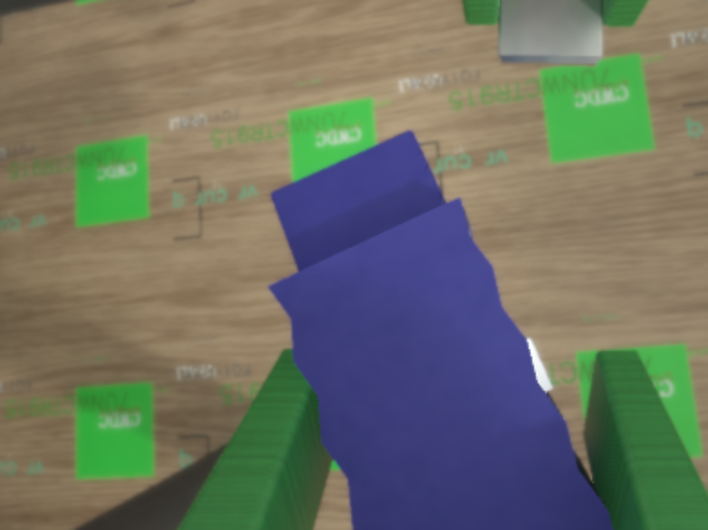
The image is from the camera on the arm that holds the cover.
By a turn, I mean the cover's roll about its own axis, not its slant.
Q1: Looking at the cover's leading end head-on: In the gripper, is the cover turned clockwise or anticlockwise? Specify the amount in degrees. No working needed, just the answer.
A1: 3° clockwise
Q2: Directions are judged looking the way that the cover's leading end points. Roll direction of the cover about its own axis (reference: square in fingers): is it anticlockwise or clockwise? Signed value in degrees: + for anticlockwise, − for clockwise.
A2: 3
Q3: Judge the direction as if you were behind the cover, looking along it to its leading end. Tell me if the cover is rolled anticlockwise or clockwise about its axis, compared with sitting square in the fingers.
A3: anticlockwise
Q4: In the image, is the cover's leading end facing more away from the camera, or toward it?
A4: away
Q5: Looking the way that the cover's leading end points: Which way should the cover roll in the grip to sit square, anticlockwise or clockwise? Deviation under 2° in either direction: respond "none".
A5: clockwise
